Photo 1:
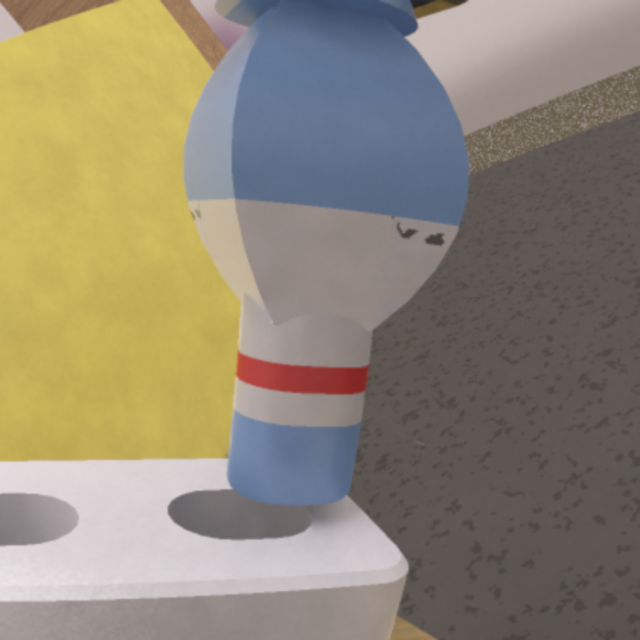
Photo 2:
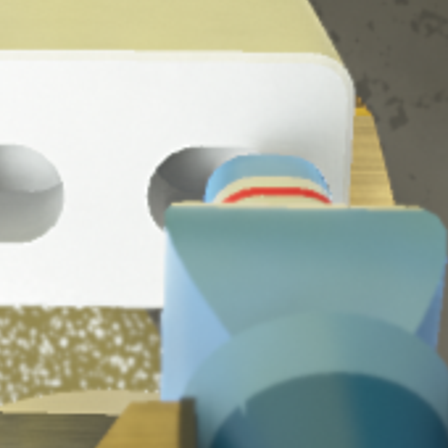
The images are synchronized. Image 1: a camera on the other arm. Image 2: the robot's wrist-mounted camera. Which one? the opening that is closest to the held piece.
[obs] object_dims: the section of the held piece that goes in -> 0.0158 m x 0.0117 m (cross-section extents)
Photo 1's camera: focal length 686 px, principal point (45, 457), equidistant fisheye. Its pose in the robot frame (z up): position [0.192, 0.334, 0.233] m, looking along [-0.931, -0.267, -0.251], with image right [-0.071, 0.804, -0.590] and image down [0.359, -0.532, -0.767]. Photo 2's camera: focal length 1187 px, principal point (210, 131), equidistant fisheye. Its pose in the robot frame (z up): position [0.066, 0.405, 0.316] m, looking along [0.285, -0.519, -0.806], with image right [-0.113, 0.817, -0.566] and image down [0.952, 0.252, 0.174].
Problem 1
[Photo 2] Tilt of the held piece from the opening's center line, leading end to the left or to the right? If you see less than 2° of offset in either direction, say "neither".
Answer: neither
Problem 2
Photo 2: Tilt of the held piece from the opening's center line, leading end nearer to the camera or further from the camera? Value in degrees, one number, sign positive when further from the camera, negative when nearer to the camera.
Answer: 0
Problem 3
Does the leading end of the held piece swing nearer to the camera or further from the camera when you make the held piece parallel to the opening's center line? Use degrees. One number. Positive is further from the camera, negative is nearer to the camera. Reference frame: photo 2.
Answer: 0
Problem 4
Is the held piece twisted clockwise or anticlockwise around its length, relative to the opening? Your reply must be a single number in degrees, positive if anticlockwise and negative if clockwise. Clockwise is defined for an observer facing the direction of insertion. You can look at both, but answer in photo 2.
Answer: -1
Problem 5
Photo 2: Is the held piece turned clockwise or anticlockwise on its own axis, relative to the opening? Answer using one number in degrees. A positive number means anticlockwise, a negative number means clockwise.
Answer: -1
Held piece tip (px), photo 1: (288, 486)
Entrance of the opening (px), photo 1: (240, 512)
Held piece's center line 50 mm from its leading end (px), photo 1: (318, 63)
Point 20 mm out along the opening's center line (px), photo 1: (256, 348)
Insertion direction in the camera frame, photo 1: [0.00, 0.93, 0.36]
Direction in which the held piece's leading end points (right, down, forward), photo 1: [-0.01, 0.94, 0.35]
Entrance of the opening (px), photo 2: (216, 197)
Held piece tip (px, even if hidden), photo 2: (266, 196)
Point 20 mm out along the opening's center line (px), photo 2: (221, 257)
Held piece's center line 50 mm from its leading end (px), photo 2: (312, 385)
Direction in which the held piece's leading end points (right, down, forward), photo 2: [-0.04, -0.28, 0.96]
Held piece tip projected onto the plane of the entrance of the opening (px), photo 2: (265, 189)
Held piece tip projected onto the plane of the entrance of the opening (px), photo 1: (285, 507)
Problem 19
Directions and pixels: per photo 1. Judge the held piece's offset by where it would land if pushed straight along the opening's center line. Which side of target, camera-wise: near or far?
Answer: Far.
